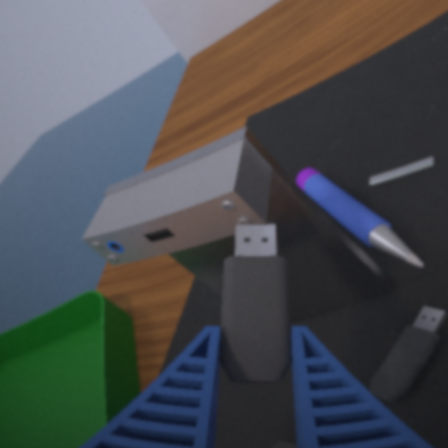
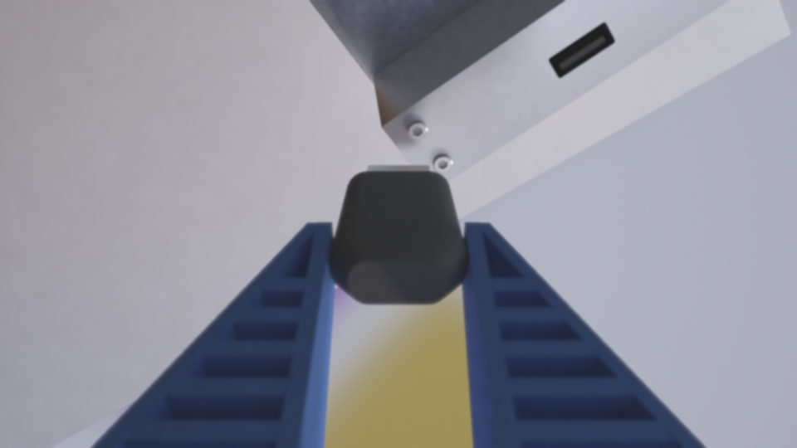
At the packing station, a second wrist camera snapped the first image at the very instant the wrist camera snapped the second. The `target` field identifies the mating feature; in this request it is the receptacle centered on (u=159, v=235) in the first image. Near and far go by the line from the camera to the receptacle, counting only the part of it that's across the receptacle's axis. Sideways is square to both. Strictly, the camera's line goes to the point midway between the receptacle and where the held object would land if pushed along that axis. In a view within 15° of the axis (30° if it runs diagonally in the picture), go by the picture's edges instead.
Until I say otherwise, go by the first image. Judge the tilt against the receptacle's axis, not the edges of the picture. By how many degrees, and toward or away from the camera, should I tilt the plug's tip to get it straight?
12 degrees, away from the camera.

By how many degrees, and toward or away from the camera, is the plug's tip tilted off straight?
12 degrees, toward the camera.

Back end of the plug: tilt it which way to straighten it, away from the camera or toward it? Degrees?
Toward the camera, 12°

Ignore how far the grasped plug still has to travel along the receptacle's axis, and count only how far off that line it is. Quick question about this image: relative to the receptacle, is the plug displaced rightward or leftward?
It's displaced rightward.

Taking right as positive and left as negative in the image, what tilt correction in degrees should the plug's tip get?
8°

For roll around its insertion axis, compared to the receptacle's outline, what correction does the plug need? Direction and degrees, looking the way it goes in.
Counterclockwise 35°

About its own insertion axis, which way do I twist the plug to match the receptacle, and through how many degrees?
Counterclockwise, through 35 degrees.

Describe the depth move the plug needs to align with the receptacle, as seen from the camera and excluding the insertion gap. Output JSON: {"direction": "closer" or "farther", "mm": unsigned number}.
{"direction": "farther", "mm": 28.6}
